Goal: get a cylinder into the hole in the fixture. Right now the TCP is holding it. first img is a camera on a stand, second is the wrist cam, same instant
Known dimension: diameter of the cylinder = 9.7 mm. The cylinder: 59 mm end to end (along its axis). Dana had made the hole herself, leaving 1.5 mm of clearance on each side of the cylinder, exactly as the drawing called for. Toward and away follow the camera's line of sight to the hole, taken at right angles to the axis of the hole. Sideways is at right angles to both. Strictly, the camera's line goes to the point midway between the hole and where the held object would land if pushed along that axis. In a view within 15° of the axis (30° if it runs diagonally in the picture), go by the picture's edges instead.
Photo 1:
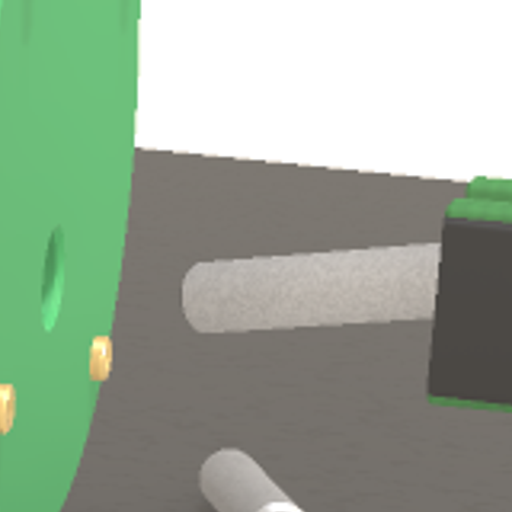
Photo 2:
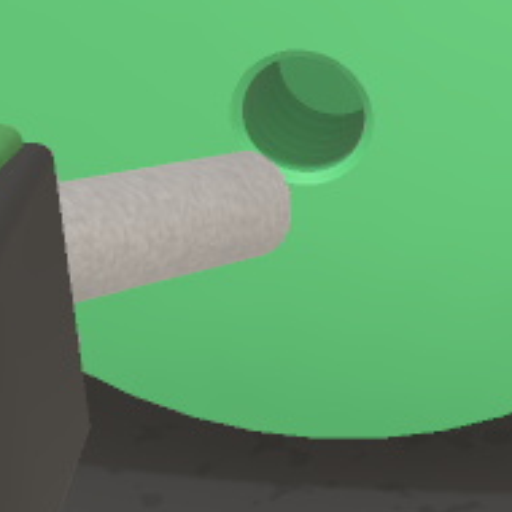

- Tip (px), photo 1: (196, 298)
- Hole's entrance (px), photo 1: (53, 278)
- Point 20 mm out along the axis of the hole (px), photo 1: (194, 290)
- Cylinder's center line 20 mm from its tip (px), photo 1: (313, 289)
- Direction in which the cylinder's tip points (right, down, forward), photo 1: [-0.73, -0.02, 0.69]
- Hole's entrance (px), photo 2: (301, 118)
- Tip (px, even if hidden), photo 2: (258, 201)
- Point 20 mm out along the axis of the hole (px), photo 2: (260, 189)
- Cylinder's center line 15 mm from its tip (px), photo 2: (142, 226)
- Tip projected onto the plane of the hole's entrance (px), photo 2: (300, 128)
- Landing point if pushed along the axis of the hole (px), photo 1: (52, 285)
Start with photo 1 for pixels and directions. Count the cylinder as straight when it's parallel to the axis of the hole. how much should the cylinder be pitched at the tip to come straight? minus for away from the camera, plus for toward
+29°
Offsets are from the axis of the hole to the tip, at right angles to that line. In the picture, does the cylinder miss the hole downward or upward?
It misses downward in the picture.
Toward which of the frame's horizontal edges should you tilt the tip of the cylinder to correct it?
Toward the top edge
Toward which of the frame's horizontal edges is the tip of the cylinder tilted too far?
Toward the bottom edge
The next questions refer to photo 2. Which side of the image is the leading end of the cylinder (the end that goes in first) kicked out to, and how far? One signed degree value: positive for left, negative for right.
-30°
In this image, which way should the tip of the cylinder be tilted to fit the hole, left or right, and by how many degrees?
Left, 30 degrees
